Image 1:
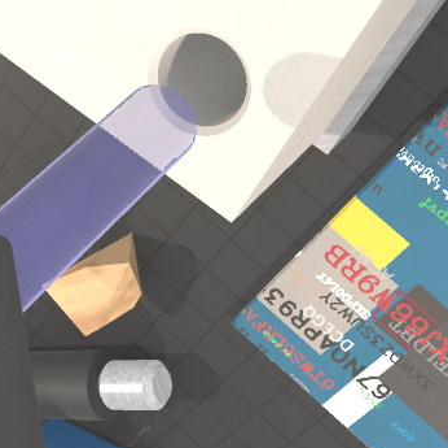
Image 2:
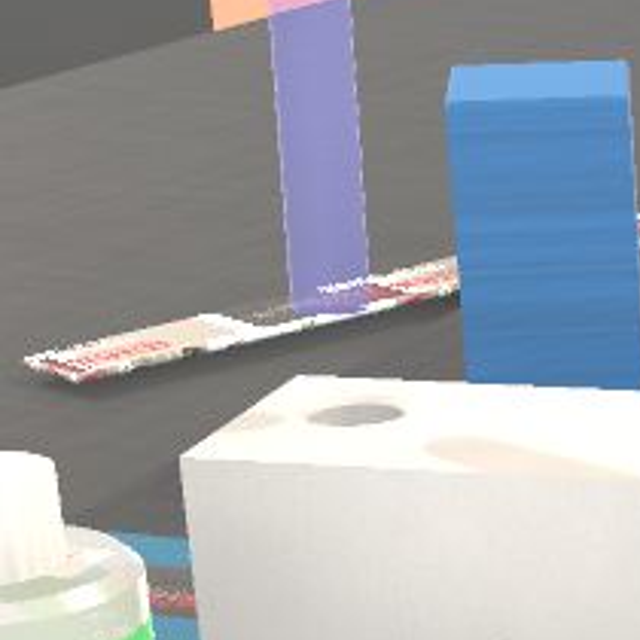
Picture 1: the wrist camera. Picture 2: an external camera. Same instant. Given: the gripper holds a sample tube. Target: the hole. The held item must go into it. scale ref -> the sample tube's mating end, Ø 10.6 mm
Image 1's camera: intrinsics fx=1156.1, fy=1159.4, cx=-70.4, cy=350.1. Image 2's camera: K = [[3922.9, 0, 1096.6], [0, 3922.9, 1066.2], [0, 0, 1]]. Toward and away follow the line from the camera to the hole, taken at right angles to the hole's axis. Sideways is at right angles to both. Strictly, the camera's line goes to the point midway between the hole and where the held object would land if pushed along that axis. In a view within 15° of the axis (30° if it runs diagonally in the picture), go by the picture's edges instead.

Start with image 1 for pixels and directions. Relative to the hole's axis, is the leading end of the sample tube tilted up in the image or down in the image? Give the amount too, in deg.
3° up
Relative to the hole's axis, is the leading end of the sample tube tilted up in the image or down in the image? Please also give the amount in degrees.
3° up
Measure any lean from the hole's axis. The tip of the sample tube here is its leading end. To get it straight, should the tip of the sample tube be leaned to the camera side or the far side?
Lean it 6° to the far side.
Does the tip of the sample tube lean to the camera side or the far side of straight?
It leans to the camera side, by 6°.
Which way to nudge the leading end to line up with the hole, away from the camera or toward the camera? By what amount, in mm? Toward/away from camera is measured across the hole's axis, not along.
1.7 mm away
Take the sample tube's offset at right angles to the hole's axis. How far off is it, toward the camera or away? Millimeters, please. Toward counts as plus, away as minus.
+1.7 mm
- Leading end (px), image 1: (163, 118)
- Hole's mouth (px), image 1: (198, 83)
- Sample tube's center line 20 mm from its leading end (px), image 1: (82, 194)
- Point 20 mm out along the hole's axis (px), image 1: (128, 136)
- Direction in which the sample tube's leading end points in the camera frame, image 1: [0.61, -0.57, 0.55]
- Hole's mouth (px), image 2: (355, 410)
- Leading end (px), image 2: (331, 310)
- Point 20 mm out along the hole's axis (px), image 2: (341, 265)
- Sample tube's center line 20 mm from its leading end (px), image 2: (320, 159)
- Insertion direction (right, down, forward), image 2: [0.01, 0.90, 0.43]
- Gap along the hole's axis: 14.1 mm
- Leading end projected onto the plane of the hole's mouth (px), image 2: (341, 412)
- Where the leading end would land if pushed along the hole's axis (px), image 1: (211, 82)
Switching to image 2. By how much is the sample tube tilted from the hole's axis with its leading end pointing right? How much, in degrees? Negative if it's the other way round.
-1
